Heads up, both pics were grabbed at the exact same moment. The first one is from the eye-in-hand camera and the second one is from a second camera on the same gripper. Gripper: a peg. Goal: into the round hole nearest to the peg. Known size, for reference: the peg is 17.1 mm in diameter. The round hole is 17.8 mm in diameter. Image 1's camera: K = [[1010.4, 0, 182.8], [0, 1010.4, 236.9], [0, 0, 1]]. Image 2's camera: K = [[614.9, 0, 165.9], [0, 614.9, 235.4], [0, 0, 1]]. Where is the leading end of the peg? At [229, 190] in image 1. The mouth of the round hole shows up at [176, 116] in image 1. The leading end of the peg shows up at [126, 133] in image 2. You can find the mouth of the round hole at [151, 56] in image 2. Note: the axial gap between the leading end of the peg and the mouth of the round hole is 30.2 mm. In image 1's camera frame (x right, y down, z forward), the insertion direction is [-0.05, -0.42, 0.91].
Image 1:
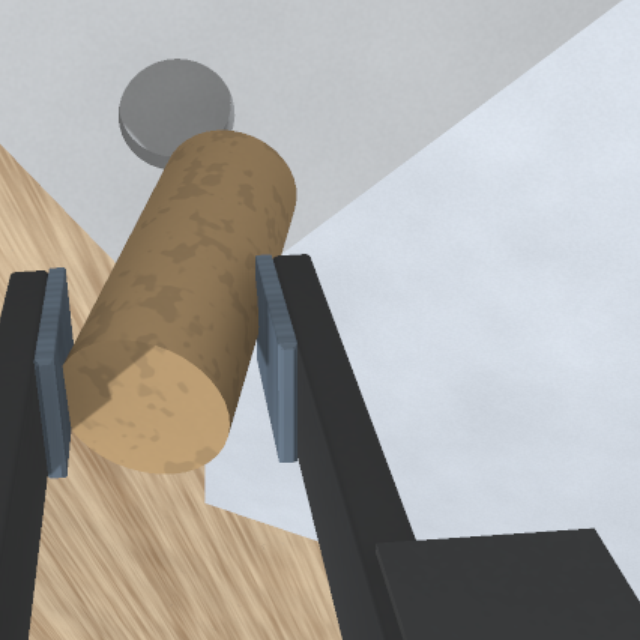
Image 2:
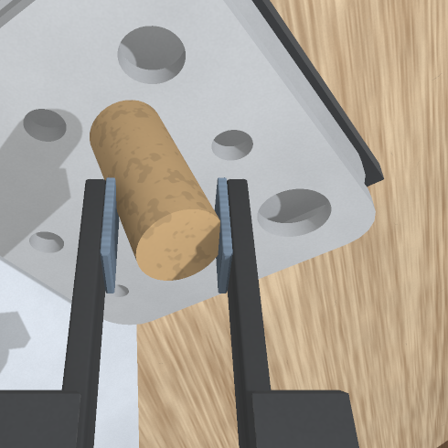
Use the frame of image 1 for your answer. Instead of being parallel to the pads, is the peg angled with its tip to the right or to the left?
Right
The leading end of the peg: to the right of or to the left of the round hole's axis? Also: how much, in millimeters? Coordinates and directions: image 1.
Right, 5.3 mm
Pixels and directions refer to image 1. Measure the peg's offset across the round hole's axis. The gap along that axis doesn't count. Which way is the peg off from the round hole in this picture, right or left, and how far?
Right, 5.3 mm
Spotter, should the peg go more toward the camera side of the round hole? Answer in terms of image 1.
Yes
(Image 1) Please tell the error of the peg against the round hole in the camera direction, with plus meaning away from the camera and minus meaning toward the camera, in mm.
+1.1 mm
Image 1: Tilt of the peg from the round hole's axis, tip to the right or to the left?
Right
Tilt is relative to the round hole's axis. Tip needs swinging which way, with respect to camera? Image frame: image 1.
Away from the camera.
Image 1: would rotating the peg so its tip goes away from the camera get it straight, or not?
yes
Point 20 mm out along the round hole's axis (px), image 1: [182, 161]
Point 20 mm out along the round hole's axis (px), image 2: [150, 106]
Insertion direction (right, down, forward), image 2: [0.00, -0.78, 0.62]
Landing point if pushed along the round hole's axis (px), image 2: [130, 54]
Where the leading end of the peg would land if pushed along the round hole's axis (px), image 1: [211, 116]
